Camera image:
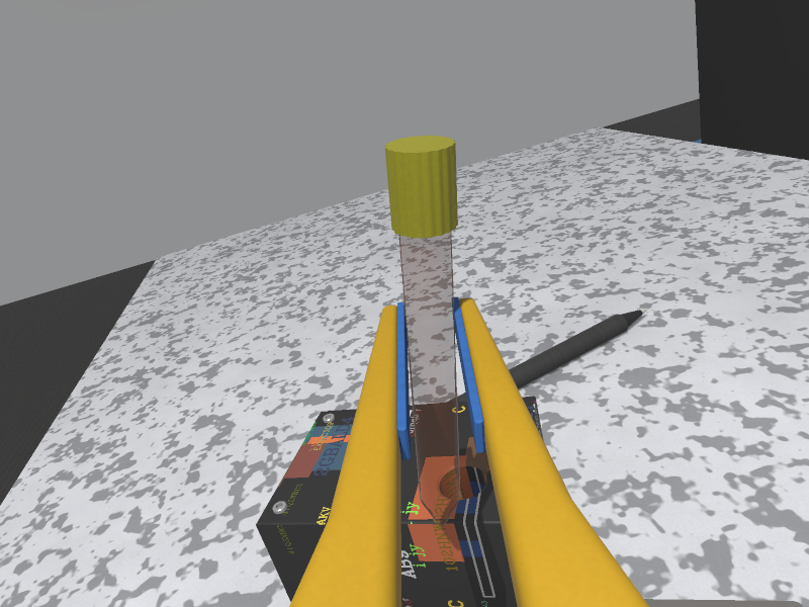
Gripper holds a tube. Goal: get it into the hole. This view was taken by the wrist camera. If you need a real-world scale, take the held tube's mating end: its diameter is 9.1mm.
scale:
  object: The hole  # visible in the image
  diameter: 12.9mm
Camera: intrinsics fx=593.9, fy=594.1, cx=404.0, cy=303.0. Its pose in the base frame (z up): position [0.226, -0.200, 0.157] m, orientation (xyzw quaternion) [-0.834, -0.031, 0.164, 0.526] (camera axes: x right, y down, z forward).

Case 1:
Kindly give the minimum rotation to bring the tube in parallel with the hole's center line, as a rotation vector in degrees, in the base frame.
[-2, -11, 0]
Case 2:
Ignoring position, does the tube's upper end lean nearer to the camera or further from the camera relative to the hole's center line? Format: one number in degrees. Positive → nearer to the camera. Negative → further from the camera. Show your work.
If it were straight, the tube would be seen about 47° from end-on
It's seen about 42° from end-on
Its upper end leans 47 - 42 = 5° nearer to the camera, so its tip points further from the camera
Answer: 5
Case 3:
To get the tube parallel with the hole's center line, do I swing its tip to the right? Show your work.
Tip at (441, 521)
50 mm back along its center line: (430, 335)
If it were straight, that would be at (386, 331)
The difference has a component of 42.0 px to the right
At about 5.19 px/mm, that's 42.0 / 5.19 = 8.1 mm
Its upper end leans asin(8.1 / 50) = 9° that way, so its tip points to the left
Answer: Yes
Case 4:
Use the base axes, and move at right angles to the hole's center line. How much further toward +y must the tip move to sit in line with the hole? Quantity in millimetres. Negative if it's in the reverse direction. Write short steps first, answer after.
Move to the right ≈ 7.6 mm, along [0.94, 0.34, 0.00]
Move further from the camera ≈ 21.8 mm, along [-0.34, 0.94, 0.00]
y: 7.6 × 0.34 + 21.8 × 0.94 = 23.1 mm
Answer: 23.1
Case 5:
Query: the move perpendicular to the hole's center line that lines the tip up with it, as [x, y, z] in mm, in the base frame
[-0.4, 23.1, 0.0]
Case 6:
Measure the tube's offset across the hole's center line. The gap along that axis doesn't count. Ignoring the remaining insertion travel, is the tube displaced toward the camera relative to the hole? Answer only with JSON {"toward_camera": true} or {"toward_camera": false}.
{"toward_camera": true}
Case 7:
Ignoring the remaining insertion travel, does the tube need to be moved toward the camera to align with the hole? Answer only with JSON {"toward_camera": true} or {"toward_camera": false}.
{"toward_camera": false}
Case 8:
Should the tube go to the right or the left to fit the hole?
It should go to the right.
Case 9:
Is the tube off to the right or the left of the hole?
It's off to the left.
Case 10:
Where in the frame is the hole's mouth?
(462, 480)
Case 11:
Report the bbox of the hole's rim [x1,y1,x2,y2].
[438, 464, 485, 498]
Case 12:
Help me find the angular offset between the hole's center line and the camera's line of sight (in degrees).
49
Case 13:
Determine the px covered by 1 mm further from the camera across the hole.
2.5
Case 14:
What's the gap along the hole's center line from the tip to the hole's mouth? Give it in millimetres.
9.0 mm
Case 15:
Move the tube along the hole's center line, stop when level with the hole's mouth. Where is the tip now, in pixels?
(449, 549)
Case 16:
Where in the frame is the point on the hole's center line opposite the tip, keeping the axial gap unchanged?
(455, 454)
